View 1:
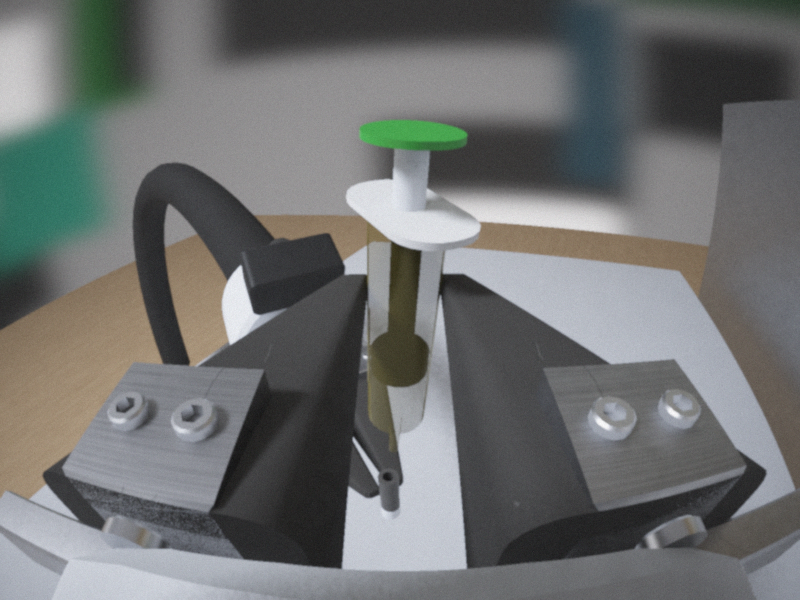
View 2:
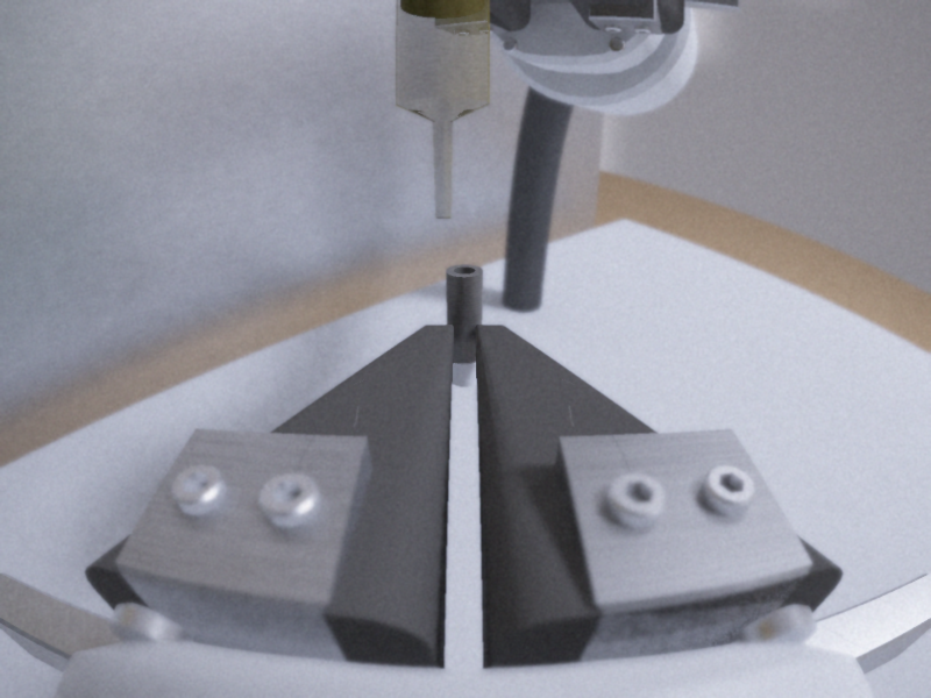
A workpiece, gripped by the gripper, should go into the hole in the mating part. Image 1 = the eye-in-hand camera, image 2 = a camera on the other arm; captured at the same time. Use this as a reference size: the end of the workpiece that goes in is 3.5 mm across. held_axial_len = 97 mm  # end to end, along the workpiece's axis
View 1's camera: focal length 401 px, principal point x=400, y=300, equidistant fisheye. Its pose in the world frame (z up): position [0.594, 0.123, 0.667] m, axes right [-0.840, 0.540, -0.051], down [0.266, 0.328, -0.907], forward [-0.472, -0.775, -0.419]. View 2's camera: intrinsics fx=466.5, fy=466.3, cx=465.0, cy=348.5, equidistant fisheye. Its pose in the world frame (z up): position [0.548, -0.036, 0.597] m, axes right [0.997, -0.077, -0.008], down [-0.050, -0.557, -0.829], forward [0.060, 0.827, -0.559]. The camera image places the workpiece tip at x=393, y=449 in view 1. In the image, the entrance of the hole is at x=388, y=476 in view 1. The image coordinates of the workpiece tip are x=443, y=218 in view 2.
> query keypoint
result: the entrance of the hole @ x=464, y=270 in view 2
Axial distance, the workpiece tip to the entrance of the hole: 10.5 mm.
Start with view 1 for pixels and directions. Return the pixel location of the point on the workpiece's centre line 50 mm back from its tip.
x=401, y=332
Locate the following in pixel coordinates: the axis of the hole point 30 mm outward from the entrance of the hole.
x=383, y=415
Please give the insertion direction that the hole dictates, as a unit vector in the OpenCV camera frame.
[0.02, 0.88, 0.48]
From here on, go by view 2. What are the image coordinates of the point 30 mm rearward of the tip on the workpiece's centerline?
x=442, y=49
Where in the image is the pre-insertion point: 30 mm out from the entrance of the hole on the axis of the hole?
x=464, y=106
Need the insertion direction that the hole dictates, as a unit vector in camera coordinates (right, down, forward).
[0.00, 0.87, 0.49]
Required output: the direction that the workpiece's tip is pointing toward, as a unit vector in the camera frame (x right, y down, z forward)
[0.00, 0.93, 0.37]
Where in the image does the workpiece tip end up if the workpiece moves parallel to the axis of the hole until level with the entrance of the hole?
x=444, y=274
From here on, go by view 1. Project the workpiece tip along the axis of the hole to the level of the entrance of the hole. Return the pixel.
x=394, y=468
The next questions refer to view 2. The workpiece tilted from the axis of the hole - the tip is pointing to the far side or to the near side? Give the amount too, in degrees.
Near side, 8°
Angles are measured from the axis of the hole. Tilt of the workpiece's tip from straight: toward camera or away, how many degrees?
Toward, 8°
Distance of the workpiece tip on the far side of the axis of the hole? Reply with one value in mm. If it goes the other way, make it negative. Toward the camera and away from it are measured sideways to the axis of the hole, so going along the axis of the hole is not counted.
-2
